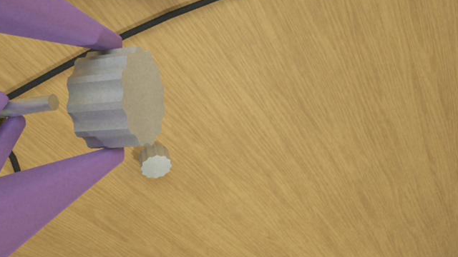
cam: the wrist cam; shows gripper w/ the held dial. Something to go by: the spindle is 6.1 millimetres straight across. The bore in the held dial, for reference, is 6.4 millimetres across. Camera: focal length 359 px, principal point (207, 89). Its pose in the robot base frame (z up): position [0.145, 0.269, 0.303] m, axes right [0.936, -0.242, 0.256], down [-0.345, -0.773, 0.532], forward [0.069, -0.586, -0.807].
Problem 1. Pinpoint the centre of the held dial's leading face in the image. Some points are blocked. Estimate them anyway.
(96, 100)

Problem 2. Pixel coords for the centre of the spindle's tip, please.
(53, 102)

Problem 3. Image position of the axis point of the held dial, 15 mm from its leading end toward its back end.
(135, 97)

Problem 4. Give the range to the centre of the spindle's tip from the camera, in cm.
14.2 cm

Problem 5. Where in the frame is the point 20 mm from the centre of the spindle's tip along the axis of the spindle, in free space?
(103, 94)

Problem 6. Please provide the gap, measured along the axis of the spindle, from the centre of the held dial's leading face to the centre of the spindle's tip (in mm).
17.3 mm

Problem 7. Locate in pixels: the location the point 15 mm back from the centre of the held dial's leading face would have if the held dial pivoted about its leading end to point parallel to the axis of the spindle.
(136, 94)

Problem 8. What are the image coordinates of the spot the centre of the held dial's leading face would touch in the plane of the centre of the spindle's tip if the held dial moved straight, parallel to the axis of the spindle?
(53, 106)

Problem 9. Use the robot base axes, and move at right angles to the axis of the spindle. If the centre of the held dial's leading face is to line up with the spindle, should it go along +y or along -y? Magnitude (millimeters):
+y, 1.2 mm

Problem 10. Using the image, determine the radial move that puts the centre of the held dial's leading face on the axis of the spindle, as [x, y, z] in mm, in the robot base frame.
[0.4, 1.2, -1.0]

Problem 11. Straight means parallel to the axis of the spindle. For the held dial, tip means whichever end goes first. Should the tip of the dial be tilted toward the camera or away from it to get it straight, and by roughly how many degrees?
Toward the camera, 2°

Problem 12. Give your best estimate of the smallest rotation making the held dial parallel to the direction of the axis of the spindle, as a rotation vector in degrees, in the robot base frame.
[0, 3, 1]

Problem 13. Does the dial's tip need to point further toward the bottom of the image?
Yes

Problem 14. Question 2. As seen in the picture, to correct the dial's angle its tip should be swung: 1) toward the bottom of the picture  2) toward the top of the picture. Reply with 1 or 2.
1
